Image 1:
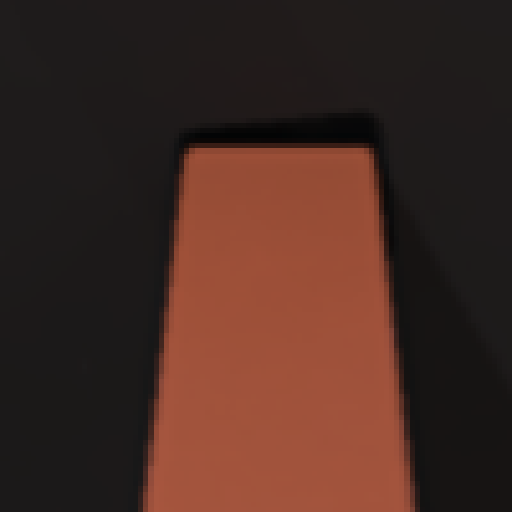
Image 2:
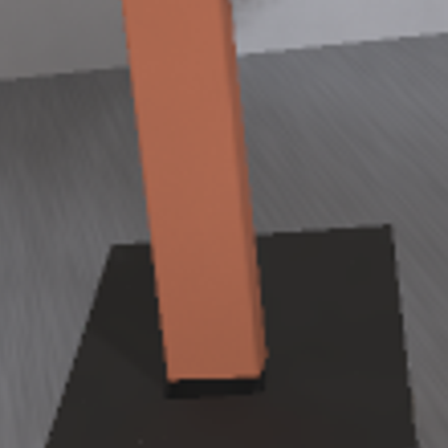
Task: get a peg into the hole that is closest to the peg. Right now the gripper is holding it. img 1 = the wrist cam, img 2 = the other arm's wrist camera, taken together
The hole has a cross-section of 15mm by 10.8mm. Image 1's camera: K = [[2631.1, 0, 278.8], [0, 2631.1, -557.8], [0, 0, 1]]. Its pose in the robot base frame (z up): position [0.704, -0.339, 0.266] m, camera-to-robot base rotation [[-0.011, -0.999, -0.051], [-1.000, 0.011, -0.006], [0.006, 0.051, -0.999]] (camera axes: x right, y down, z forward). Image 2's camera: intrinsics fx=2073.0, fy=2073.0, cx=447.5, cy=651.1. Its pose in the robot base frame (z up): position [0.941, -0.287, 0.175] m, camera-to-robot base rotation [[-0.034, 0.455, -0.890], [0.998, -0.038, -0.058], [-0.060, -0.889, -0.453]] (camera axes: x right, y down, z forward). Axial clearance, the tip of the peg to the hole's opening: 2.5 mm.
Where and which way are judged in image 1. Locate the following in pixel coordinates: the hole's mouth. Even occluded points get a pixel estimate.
(284, 195)
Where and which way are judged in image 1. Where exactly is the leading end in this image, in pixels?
(279, 215)
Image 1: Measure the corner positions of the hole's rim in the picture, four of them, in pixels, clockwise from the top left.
(179, 135), (376, 116), (389, 255), (194, 275)
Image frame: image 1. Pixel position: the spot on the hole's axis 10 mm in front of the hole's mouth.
(286, 242)
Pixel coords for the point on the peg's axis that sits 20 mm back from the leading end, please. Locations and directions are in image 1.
(279, 314)
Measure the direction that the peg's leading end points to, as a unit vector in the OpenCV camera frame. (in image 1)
[0.00, -0.04, 1.00]
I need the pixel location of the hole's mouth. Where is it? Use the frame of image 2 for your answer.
(216, 383)
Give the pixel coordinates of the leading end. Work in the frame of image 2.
(217, 367)
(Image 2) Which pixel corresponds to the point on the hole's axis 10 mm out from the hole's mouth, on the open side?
(208, 321)
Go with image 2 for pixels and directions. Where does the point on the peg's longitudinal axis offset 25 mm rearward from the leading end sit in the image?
(200, 208)
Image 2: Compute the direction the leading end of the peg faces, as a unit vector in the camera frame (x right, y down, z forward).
[0.05, 0.89, 0.46]
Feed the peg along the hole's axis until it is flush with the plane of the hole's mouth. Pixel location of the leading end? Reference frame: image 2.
(219, 382)
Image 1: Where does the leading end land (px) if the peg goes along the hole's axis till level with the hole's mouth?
(279, 203)
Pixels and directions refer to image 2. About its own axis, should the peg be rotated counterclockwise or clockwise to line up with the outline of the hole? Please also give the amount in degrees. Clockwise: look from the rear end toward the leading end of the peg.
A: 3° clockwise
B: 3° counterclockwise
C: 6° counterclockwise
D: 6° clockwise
C
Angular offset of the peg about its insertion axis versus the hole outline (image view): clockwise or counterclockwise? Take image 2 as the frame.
clockwise
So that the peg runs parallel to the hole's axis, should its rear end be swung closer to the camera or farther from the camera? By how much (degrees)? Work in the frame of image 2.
1° farther
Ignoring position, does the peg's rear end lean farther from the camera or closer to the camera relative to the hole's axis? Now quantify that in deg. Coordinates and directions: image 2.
1° closer
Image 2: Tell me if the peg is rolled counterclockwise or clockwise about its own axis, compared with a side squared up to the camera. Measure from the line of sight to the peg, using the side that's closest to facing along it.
Clockwise
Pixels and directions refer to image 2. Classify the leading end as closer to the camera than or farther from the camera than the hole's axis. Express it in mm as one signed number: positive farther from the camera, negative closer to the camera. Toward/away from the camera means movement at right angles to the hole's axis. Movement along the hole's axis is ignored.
0.5
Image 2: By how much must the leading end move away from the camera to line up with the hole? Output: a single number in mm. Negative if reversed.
-0.5
